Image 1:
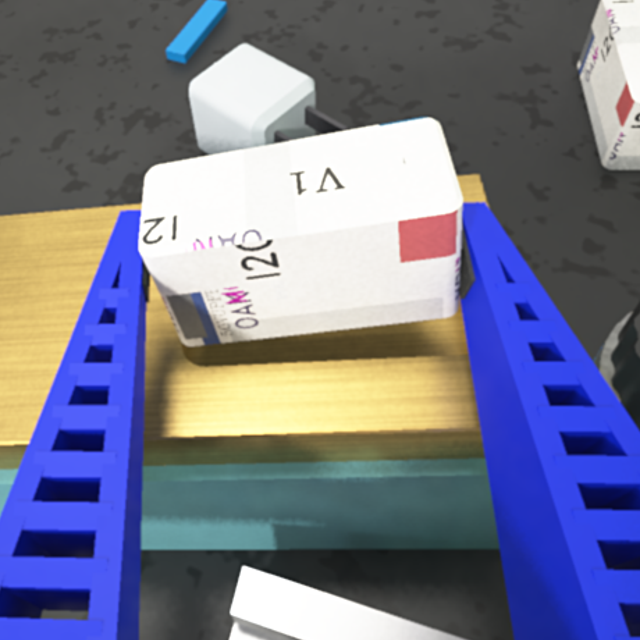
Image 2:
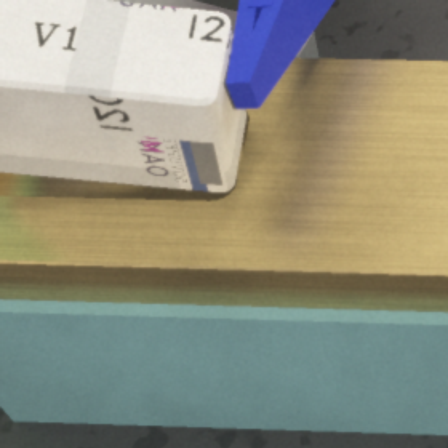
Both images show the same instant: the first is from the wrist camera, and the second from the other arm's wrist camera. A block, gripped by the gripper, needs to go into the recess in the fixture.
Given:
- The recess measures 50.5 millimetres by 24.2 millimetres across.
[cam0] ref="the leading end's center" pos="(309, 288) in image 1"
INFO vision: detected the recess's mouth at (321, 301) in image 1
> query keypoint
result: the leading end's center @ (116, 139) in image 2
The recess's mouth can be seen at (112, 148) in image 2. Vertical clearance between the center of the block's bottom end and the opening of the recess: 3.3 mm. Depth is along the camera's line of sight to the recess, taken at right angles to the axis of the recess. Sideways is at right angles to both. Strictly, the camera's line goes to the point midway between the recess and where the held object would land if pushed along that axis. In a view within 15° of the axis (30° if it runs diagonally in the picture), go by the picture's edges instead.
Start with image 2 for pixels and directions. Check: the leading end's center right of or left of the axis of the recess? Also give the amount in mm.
right, 1.4 mm
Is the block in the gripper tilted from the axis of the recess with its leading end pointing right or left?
left
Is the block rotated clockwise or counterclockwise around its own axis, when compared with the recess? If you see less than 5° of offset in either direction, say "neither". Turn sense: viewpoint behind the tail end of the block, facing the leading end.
neither
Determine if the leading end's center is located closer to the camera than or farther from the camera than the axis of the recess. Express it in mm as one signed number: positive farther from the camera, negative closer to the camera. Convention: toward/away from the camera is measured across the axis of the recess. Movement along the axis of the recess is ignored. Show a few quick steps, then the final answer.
Image 2: leading end at (116, 139), recess at (112, 148)
Image 1: leading end at (309, 288), recess at (321, 301)
Let g be the gap along the axis, d the offset away from image 2's camera, and s the offset to the right in image 2
s ≈ 1.4 mm
In image 2 it looks 1.1 mm out along the axis: 0.71 g + 0.7 d = 1.1
In image 1 it looks 2.2 mm out along the axis: 0.54 g - 0.68 d - 0.5 s = 2.2
Solving: g = 3.2 mm, d = -1.7 mm
Answer: -1.7
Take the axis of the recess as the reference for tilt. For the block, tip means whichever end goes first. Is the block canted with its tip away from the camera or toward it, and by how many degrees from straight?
Tip away from the camera, 7°
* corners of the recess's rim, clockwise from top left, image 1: (183, 256), (456, 236), (487, 353), (181, 368)
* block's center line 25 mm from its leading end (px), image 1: (288, 189)
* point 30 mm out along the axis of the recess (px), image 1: (323, 191)
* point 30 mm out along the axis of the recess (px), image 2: (54, 25)
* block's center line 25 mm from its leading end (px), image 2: (83, 47)
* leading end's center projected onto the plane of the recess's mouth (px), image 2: (122, 151)
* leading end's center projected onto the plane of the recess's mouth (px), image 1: (309, 298)
